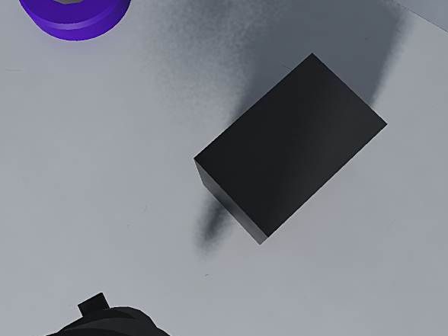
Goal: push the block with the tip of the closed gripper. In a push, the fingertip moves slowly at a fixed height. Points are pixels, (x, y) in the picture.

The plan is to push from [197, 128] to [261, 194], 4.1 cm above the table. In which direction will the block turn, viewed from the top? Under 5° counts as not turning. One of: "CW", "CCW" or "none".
CCW
